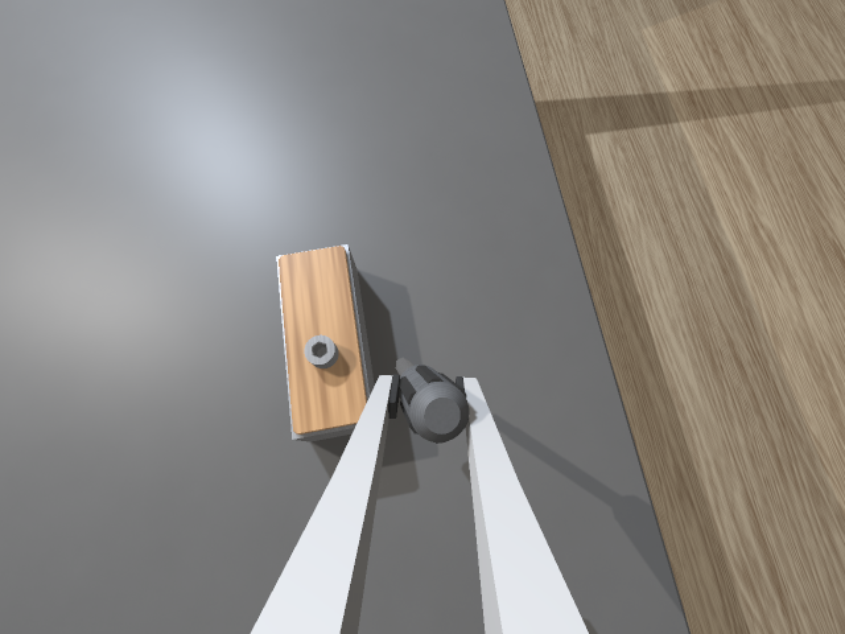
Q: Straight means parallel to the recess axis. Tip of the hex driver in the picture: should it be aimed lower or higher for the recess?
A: lower

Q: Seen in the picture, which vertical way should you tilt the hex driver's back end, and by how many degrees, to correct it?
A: Up, 19°

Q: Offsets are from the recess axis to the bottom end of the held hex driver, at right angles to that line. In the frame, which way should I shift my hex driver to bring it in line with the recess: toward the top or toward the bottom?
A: top

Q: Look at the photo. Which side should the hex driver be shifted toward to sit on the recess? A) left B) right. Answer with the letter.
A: A

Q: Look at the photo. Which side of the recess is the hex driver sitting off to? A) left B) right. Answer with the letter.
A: B

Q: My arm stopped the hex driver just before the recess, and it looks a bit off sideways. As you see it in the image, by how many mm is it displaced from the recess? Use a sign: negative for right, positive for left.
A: -39.8 mm

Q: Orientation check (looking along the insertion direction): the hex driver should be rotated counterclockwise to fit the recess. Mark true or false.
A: True

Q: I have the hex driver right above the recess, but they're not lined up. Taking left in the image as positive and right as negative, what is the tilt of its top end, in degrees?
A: -9°

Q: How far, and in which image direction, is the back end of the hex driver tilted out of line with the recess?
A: 9° to the right

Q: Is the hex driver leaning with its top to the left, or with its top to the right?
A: Top to the right
